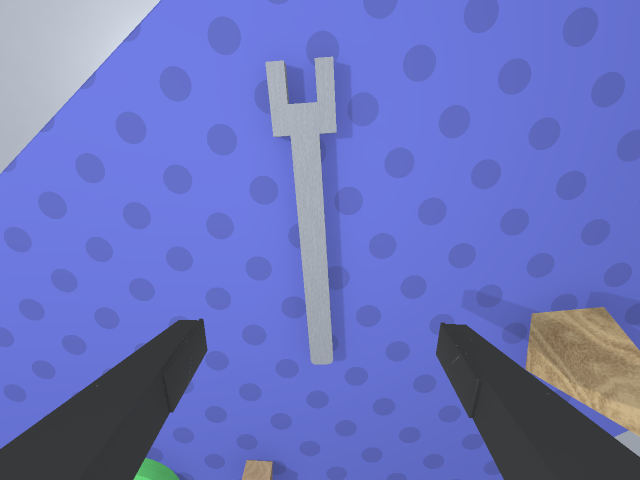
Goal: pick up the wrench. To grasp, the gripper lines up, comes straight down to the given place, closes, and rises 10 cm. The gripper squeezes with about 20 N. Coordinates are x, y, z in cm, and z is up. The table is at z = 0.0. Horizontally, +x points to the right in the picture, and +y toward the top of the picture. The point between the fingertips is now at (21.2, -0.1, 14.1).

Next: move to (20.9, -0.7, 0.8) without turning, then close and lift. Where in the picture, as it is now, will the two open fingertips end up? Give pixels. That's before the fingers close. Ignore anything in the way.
(266, 235) and (370, 237)

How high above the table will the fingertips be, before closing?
0.8 cm

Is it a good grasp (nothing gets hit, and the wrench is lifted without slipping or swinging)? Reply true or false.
true

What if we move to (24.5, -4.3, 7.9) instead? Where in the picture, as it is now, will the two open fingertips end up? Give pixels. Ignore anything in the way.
(309, 331) and (447, 333)
